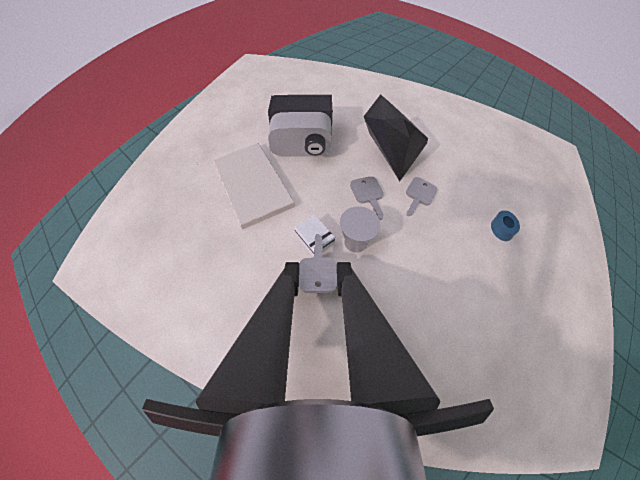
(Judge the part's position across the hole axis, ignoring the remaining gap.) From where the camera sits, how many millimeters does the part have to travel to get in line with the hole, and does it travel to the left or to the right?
2.1 mm, to the left
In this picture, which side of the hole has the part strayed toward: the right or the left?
It has strayed toward the right.
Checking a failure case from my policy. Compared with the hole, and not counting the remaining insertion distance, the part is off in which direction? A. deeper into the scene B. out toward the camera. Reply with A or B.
A
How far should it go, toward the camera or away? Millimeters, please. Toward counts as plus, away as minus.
+5.7 mm
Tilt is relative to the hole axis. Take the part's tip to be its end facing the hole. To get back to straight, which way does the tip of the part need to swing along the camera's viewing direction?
Toward the camera
